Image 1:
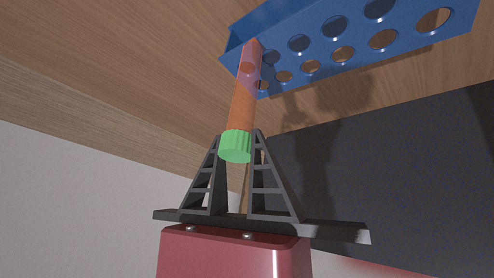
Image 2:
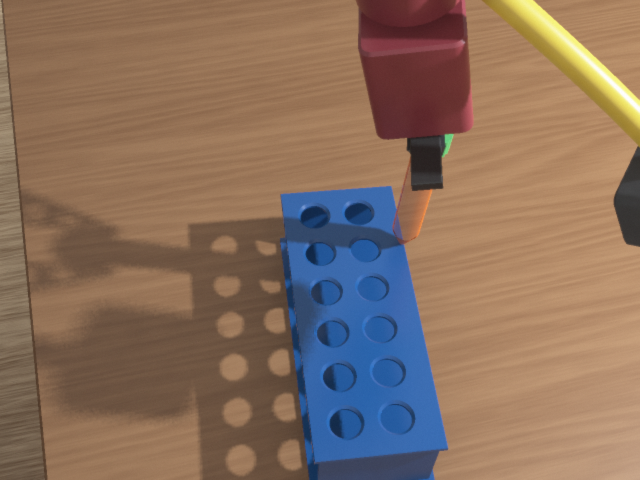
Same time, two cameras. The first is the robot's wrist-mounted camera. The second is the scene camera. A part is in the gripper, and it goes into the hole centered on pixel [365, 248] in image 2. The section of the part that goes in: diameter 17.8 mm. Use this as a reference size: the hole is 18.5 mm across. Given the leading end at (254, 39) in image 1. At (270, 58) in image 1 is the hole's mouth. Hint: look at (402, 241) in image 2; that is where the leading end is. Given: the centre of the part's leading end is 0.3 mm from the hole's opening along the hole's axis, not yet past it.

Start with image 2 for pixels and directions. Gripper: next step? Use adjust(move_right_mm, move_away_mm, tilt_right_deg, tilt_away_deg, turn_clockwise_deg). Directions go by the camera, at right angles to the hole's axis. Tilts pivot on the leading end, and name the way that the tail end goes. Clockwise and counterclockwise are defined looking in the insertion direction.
adjust(-23.3, -10.2, -2, 3, 0)
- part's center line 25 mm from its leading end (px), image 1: (251, 57)
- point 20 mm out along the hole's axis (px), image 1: (268, 73)
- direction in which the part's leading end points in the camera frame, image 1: [0.12, -0.87, 0.47]
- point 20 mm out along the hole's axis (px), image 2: (367, 230)
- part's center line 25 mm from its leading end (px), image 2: (408, 221)
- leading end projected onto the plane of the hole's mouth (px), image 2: (402, 242)
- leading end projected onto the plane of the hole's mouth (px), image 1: (254, 39)
